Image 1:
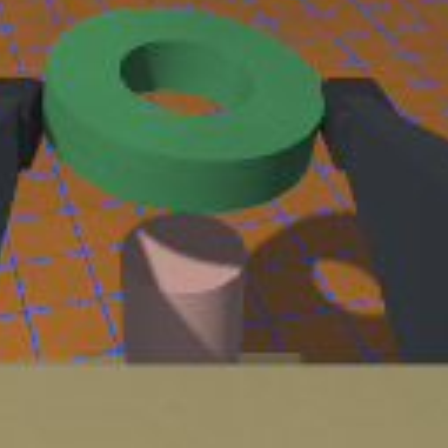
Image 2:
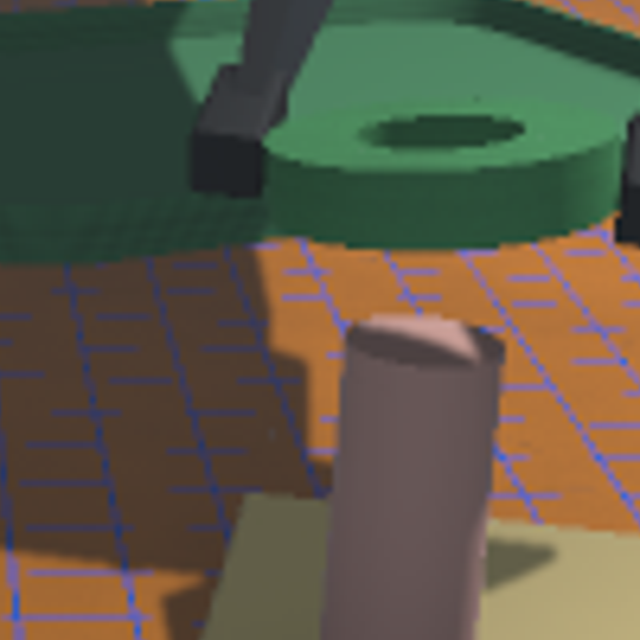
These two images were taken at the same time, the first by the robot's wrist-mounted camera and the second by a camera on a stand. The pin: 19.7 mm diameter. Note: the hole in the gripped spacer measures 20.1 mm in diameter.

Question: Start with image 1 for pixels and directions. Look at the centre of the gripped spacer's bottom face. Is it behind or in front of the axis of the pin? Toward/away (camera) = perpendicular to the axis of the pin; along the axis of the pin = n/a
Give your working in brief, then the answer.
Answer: Image 1: leading end at (177, 127), pin at (183, 250)
Image 2: leading end at (442, 209), pin at (424, 341)
Let g be the gap along the axis, d the offset away from image 1's camera, and s the offset to the right in image 1
s ≈ -1.3 mm
In image 1 it looks 18.6 mm out along the axis: 0.77 g + 0.64 d = 18.6
In image 2 it looks 15.6 mm out along the axis: 0.95 g - 0.32 d + 0.03 s = 15.6
Solving: g = 18.7 mm, d = 6.6 mm
=> Behind

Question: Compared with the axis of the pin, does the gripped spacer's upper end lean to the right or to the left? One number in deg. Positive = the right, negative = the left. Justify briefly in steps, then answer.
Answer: Leading end at (177, 127)
10 mm back along its center line: (187, 71)
If it were straight, that would be at (178, 70)
The difference has a component of 8.5 px to the right
At about 6.79 px/mm, that's 8.5 / 6.79 = 1.3 mm
Its upper end leans asin(1.3 / 10) = 7° that way, so its leading end points to the left
=> +7
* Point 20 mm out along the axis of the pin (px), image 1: (186, 144)
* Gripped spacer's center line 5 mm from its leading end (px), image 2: (441, 168)
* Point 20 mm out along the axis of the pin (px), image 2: (438, 183)
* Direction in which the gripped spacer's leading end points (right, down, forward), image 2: [0.06, 0.97, 0.23]
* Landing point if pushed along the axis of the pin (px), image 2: (428, 359)
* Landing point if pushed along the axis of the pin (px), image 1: (175, 224)

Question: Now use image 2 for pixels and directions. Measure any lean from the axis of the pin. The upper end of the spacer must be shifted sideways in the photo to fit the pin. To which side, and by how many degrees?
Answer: Right, 7°

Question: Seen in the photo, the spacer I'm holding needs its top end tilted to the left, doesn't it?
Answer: No
